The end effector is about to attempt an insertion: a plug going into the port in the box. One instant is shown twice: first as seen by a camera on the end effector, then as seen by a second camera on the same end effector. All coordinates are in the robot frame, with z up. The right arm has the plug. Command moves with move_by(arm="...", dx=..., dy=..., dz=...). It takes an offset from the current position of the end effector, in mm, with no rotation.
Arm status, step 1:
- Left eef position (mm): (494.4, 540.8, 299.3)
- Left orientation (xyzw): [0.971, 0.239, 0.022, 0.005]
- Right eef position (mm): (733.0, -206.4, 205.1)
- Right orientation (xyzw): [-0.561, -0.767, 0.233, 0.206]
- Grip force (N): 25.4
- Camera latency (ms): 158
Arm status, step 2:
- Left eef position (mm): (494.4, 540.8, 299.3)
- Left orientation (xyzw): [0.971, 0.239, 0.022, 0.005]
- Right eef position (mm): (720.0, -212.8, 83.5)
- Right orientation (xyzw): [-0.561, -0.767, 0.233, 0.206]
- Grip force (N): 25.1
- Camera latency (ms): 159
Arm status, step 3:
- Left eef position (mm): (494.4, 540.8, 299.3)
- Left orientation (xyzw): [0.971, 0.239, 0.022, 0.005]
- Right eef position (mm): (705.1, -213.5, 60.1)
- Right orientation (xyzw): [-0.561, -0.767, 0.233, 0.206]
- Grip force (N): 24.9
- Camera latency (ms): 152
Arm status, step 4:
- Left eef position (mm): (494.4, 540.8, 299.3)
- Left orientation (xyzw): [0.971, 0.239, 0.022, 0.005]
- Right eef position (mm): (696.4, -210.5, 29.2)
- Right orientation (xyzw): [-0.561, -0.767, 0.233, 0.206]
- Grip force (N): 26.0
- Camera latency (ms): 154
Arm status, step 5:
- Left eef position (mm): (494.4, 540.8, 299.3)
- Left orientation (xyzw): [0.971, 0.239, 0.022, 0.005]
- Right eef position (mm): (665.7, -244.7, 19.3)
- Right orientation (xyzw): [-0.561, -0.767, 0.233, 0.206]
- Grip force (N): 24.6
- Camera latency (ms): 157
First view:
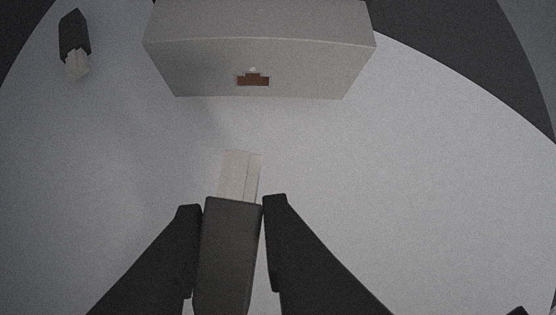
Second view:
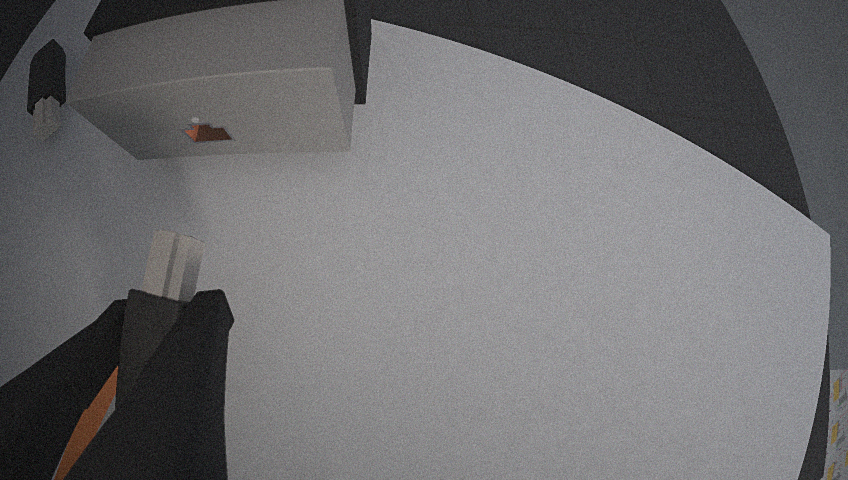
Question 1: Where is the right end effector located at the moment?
(665.7, -244.7, 19.3)
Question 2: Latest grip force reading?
24.6 N
